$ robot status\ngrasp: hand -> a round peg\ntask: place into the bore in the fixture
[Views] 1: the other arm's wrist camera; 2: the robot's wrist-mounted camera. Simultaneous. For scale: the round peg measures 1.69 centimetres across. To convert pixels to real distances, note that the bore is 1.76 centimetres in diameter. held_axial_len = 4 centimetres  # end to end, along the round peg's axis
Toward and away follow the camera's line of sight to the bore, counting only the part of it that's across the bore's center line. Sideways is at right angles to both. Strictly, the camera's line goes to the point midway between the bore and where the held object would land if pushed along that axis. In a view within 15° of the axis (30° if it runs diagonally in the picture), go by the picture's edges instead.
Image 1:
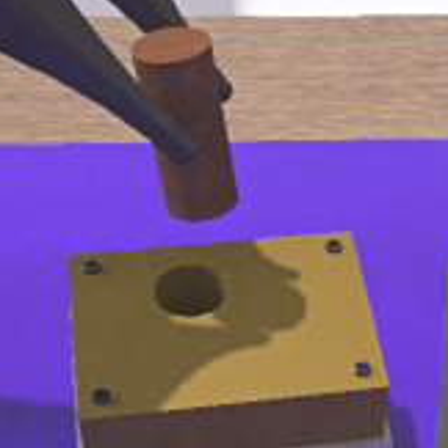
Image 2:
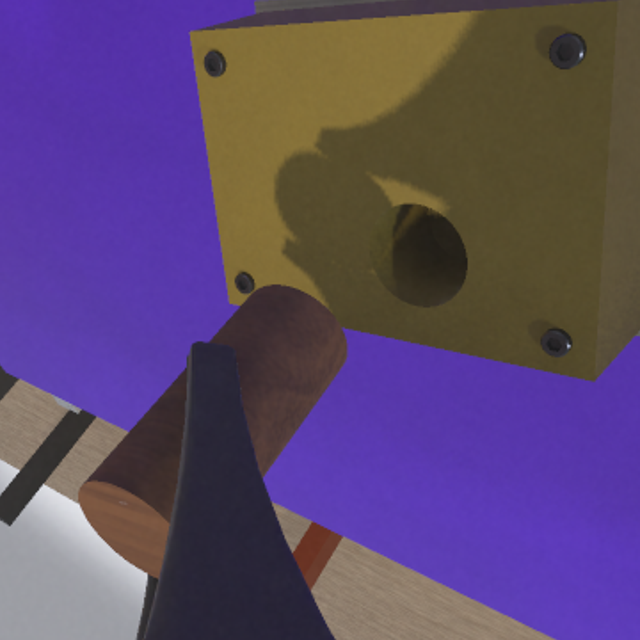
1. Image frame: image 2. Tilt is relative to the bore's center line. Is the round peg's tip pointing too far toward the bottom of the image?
No

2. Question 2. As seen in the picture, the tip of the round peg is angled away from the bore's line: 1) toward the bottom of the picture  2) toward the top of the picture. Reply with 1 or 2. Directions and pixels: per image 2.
2

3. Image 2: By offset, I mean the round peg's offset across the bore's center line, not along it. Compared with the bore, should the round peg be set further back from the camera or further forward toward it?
Further forward
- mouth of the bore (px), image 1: x=190, y=290
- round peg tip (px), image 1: x=202, y=202
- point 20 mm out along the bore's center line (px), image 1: x=186, y=232
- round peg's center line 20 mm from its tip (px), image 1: x=187, y=125
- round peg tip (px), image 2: x=294, y=332
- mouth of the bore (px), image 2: x=416, y=256
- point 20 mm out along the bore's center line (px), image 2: x=345, y=303
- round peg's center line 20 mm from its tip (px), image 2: x=221, y=423
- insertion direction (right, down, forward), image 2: [0.67, -0.42, 0.61]
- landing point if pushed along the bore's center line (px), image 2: x=393, y=267
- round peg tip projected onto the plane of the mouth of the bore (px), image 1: x=206, y=281

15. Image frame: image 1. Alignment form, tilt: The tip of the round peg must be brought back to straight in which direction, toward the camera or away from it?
The tip must be brought back 12.0° away from the camera.

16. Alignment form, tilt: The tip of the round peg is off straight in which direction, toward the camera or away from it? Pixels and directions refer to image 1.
The tip is off straight by 12.0° toward the camera.

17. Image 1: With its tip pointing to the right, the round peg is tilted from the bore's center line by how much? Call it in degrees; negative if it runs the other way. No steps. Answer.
6.9

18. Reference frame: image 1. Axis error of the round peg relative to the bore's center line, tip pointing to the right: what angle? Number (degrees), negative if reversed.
6.9

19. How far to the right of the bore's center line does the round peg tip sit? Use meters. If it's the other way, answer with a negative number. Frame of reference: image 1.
0.0041

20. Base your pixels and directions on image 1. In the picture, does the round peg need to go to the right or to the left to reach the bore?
It needs to go to the left.
